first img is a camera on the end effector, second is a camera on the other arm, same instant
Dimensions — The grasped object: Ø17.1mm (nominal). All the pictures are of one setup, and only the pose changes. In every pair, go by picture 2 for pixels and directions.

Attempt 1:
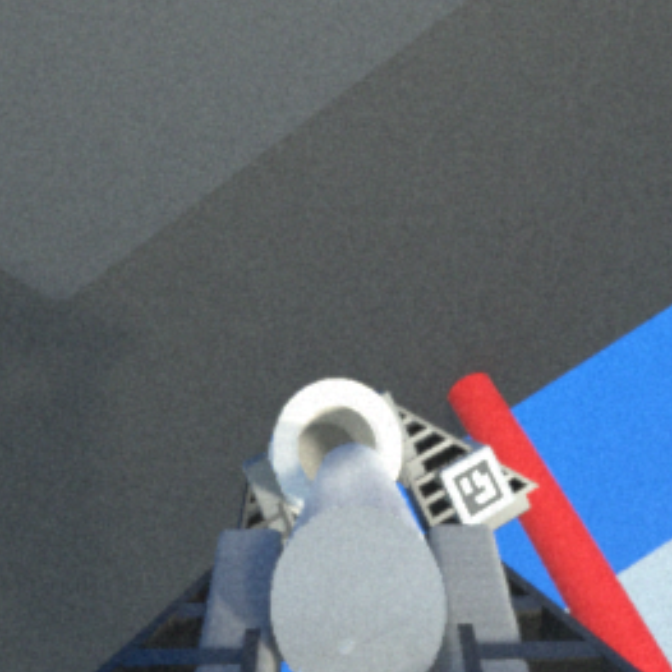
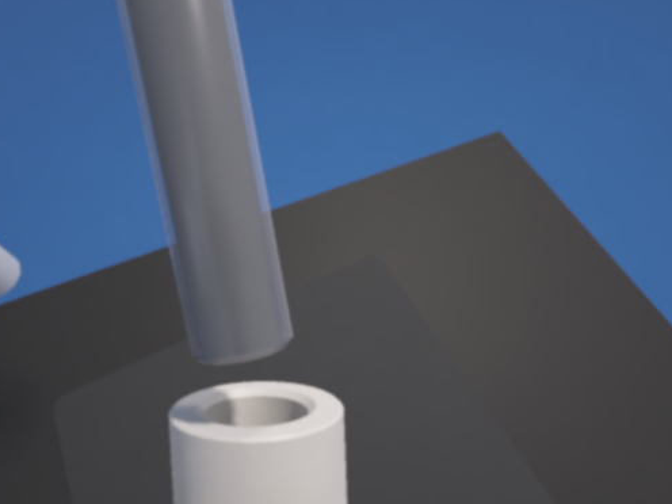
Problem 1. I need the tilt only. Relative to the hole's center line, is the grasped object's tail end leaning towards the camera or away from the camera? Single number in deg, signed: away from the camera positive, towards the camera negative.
-4
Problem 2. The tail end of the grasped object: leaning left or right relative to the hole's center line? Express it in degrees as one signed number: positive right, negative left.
-8
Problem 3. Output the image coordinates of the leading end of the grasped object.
x=243, y=349

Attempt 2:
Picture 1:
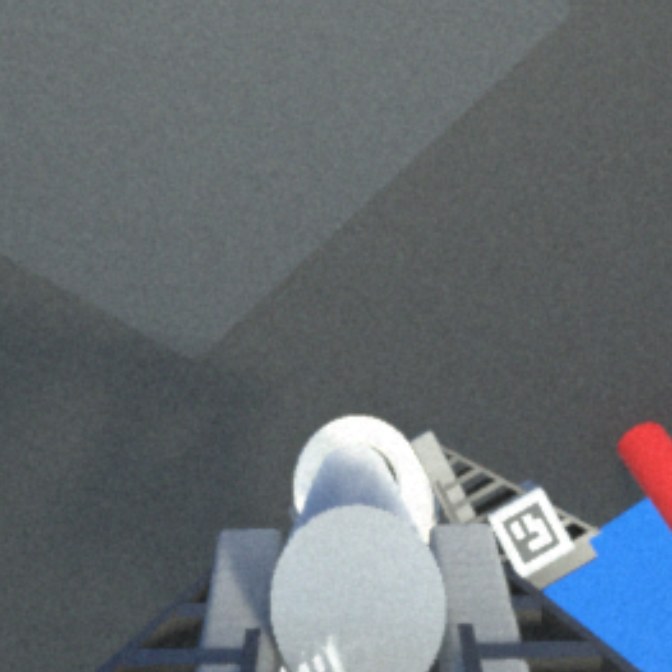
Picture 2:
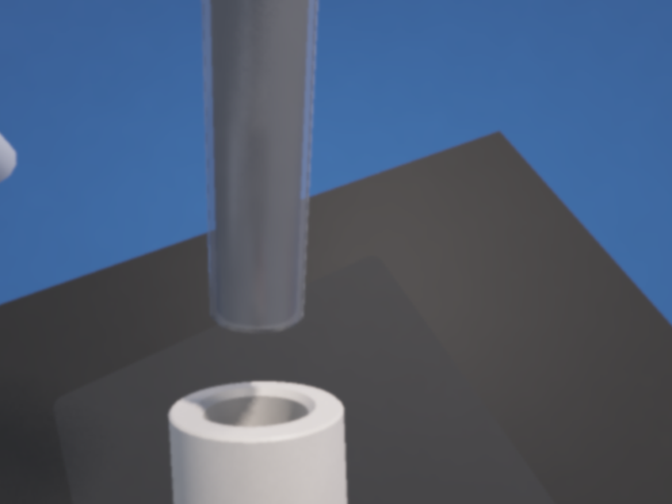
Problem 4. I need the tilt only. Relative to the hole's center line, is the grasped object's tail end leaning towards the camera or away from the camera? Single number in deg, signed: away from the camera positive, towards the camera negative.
-14
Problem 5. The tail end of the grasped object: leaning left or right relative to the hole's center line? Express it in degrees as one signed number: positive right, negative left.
3
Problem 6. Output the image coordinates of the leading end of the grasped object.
x=256, y=317

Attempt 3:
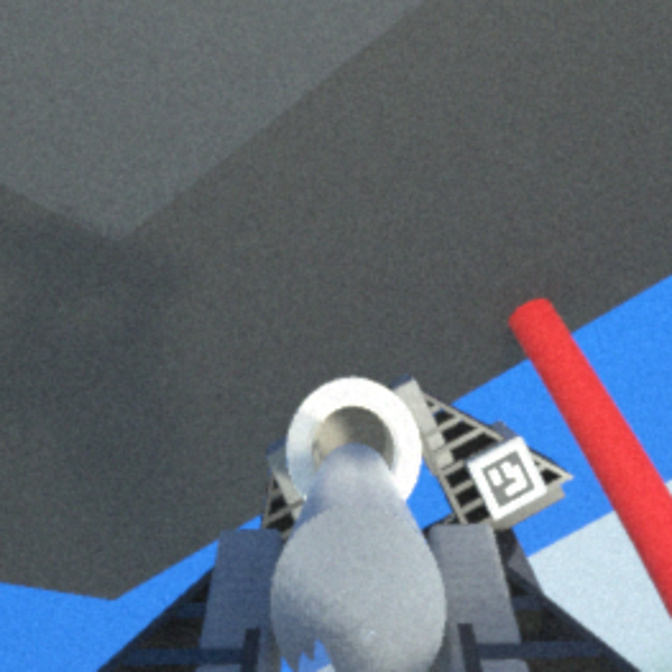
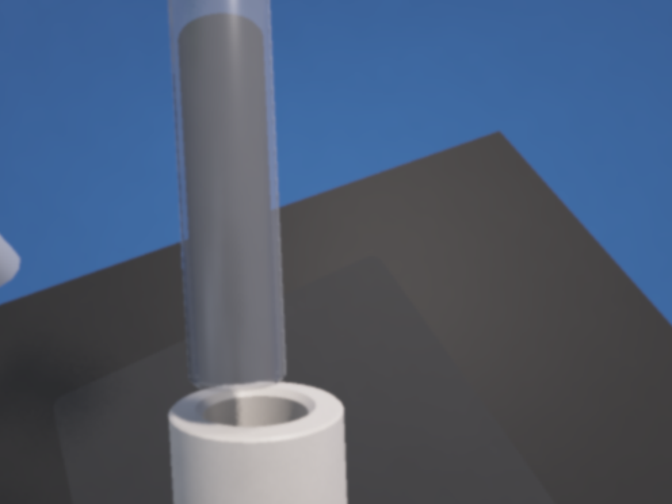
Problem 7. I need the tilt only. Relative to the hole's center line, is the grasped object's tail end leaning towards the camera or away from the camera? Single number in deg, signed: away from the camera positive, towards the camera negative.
0
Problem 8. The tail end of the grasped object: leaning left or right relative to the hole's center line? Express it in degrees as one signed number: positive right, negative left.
0
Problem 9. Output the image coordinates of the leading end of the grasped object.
x=237, y=379

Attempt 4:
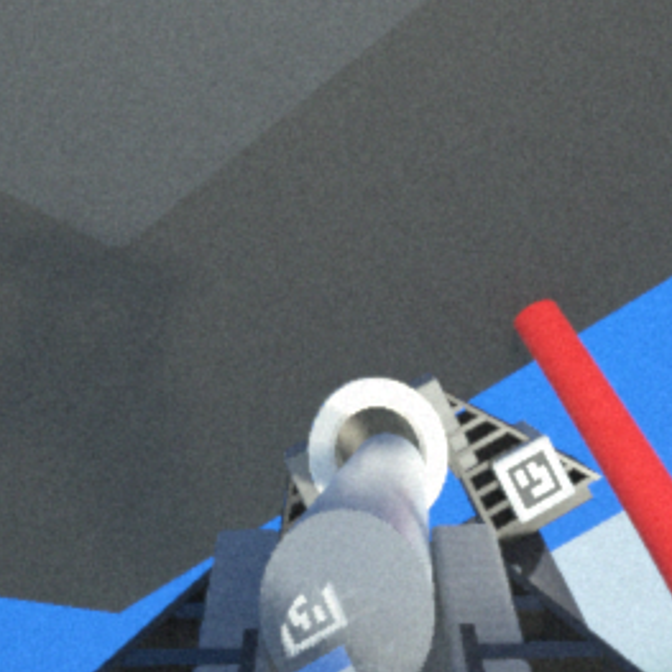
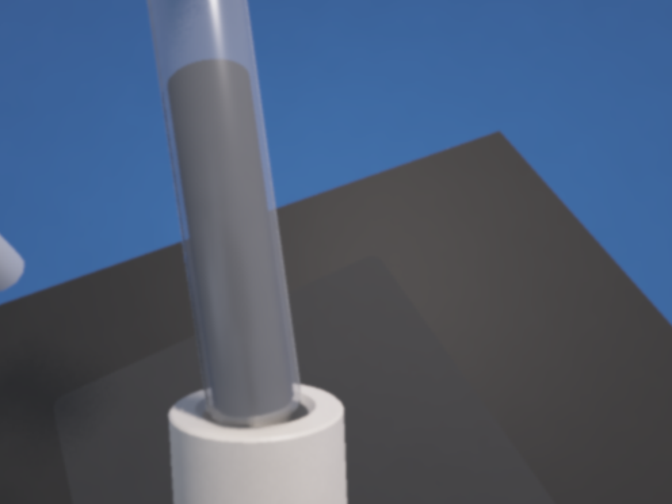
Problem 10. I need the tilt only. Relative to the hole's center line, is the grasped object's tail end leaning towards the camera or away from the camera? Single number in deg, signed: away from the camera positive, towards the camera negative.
1
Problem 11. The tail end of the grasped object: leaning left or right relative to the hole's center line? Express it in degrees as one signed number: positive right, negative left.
-5
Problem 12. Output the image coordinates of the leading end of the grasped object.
x=255, y=408

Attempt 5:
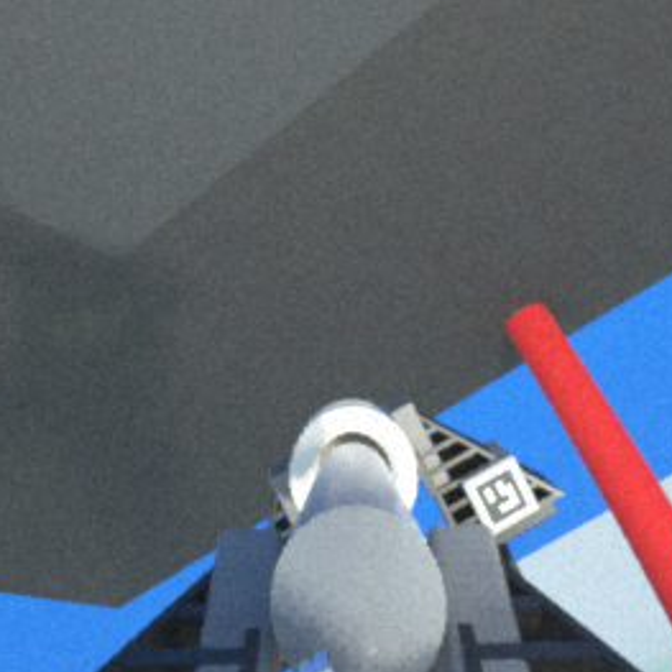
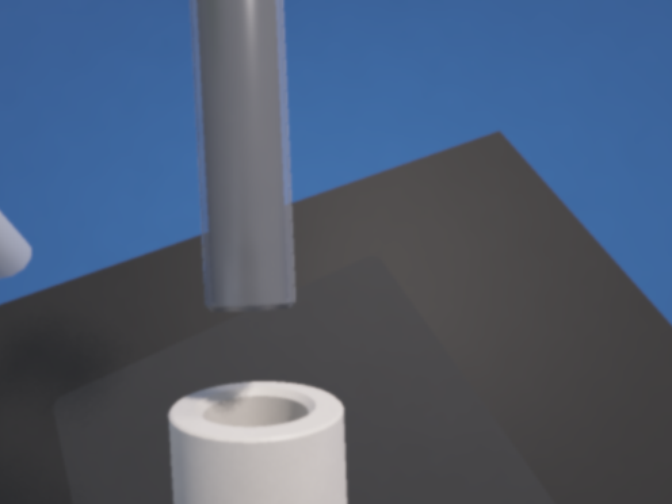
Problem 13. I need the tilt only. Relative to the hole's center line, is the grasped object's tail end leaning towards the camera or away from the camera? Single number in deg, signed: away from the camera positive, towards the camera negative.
0
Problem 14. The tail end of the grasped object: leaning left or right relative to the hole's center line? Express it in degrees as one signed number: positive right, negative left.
0
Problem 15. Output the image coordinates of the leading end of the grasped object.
x=250, y=307
